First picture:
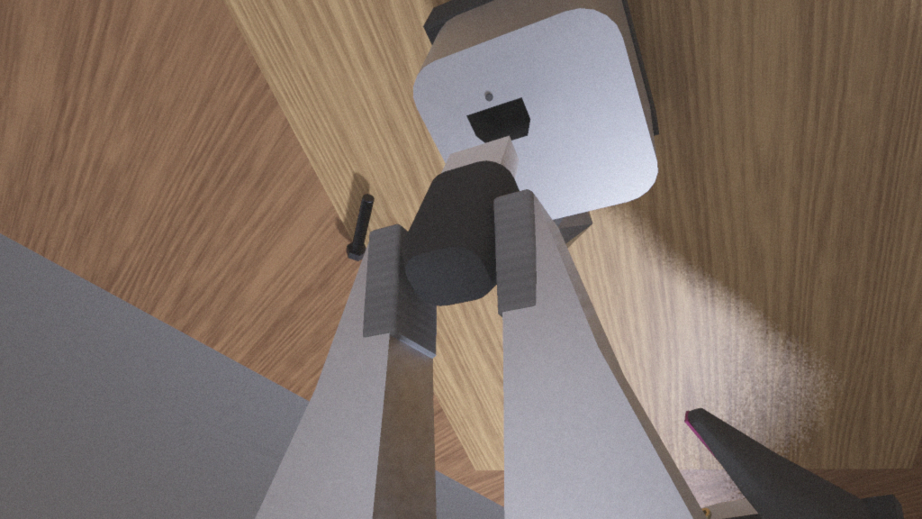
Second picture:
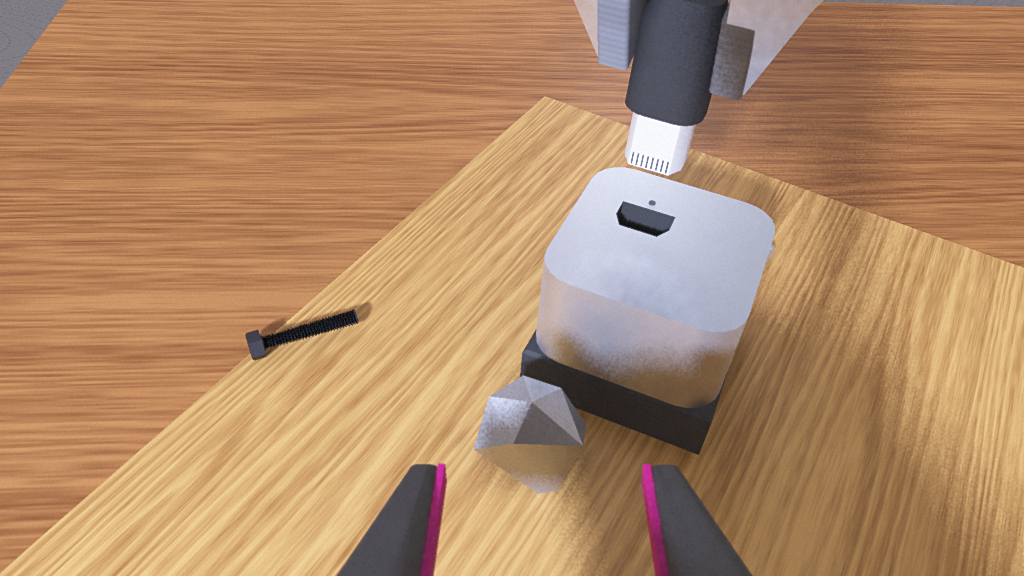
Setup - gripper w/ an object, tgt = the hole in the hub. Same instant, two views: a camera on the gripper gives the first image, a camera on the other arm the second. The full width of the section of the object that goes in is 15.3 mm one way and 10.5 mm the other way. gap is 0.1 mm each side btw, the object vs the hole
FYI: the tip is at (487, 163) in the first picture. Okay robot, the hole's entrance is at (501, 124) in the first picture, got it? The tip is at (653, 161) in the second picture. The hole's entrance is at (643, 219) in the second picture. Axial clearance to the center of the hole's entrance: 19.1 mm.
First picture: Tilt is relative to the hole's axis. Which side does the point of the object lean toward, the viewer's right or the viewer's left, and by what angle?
The viewer's right, 3°
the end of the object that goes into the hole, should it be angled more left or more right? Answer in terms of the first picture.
left
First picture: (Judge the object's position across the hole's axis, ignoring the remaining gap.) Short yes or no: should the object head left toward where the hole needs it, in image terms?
No
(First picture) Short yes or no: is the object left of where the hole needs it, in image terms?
Yes
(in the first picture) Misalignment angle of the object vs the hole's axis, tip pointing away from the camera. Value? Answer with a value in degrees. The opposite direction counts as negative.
4
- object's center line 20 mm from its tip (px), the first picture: (471, 208)
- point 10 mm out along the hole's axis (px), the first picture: (496, 144)
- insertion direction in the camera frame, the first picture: [0.17, -0.66, 0.73]
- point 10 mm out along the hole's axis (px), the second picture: (649, 190)
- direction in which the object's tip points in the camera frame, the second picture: [-0.10, 0.76, 0.64]
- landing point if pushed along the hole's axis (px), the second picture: (641, 217)
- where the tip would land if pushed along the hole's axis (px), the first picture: (497, 123)
